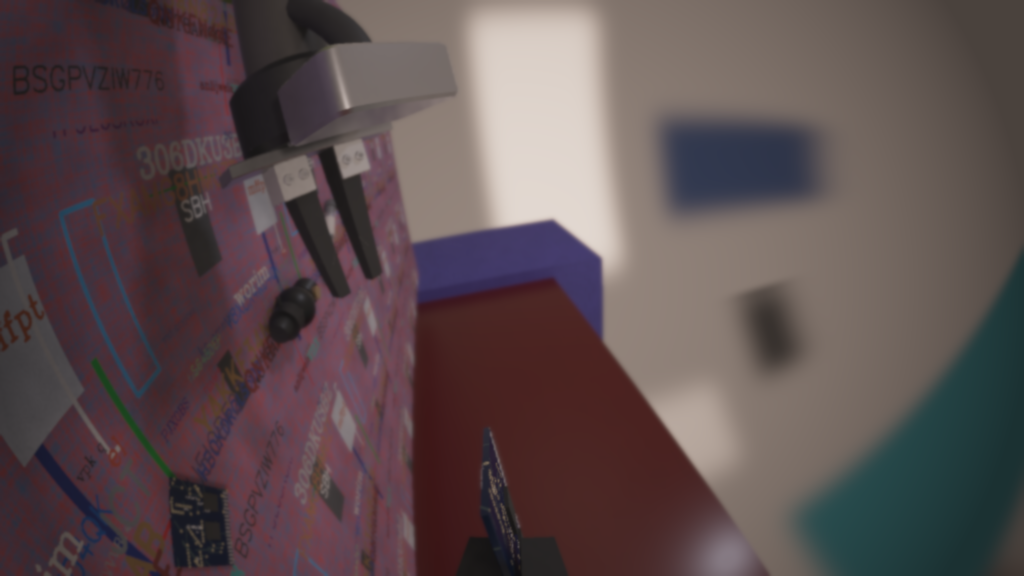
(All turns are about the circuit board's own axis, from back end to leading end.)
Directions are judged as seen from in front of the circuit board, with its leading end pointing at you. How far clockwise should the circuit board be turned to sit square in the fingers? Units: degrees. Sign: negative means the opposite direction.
-14.0
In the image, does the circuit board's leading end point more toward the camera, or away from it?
away
